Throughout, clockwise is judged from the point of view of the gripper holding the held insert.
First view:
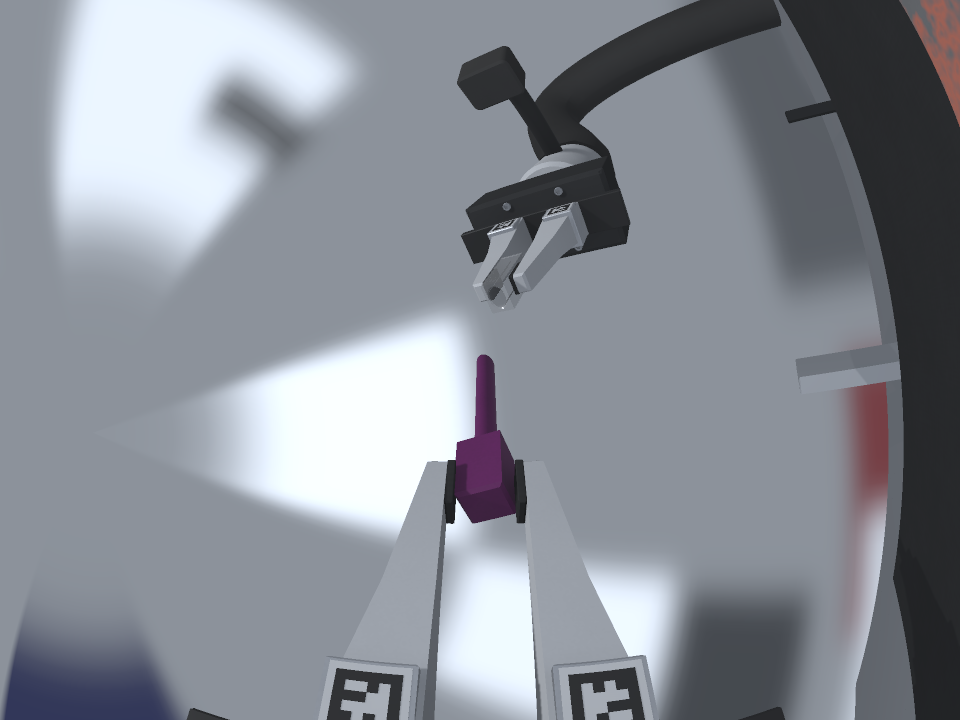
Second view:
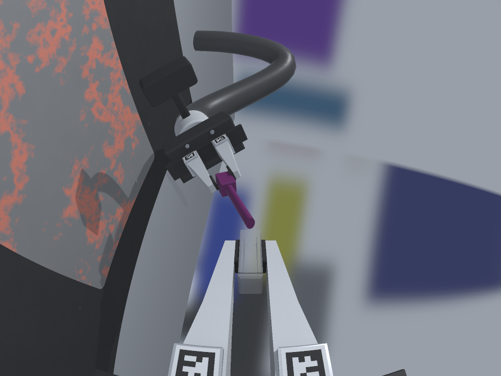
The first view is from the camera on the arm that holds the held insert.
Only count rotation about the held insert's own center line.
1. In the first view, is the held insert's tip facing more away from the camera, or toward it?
away

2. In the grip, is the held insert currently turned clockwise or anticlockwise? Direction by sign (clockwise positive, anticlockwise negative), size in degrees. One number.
-20
